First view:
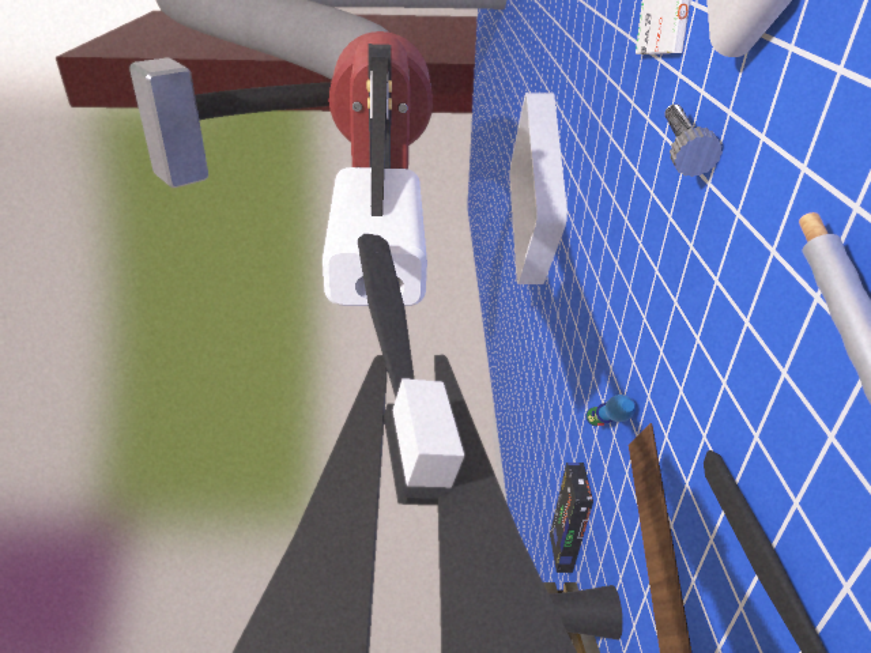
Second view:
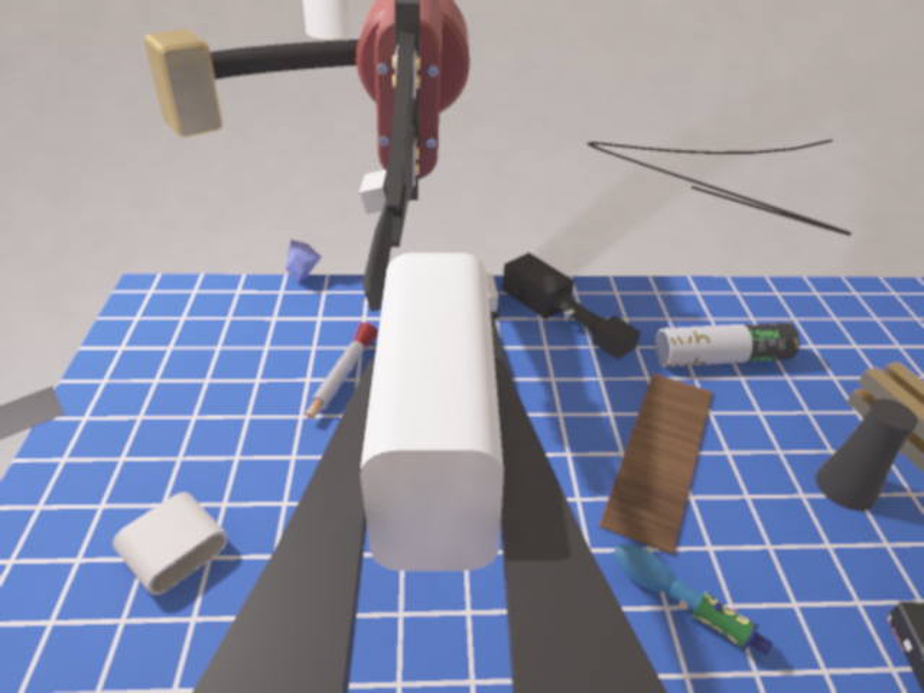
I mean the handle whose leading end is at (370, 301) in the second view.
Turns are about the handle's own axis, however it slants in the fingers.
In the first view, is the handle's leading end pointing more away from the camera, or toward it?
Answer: Away

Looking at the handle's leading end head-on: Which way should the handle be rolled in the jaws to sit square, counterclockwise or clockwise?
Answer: Clockwise
